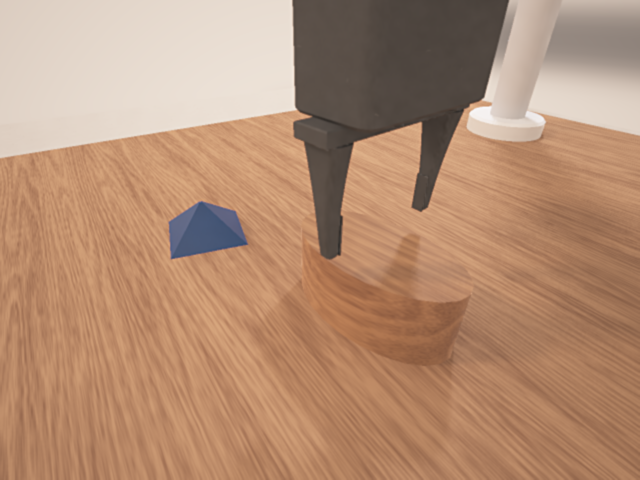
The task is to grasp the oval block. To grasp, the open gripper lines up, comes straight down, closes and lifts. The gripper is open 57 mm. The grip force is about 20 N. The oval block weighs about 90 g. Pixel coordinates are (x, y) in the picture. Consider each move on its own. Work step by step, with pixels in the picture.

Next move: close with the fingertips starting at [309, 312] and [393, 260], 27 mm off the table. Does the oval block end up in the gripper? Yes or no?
Way in: a finger hits the oval block at [402, 243].
Answer: No

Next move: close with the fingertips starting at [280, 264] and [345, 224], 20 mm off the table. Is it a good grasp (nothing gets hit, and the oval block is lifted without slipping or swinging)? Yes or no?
Way in: clear.
The fingers overlap it by 20 mm from their tips.
They only catch its edge, so the first finger pushes it aside.
Answer: No
